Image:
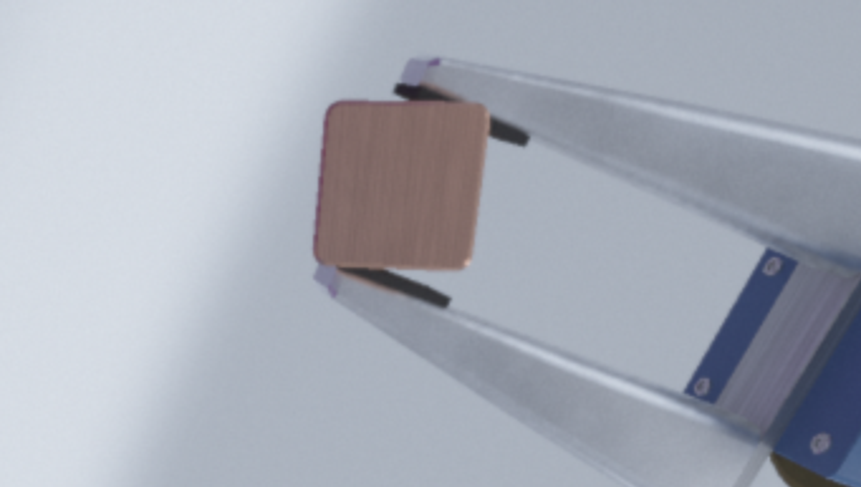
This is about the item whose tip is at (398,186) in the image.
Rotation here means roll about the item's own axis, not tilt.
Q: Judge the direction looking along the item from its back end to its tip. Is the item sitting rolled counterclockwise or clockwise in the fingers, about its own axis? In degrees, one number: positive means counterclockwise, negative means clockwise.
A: -19

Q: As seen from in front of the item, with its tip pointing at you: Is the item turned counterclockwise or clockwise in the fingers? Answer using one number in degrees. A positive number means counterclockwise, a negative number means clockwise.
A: 19

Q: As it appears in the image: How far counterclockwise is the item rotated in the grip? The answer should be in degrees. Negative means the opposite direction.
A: 19
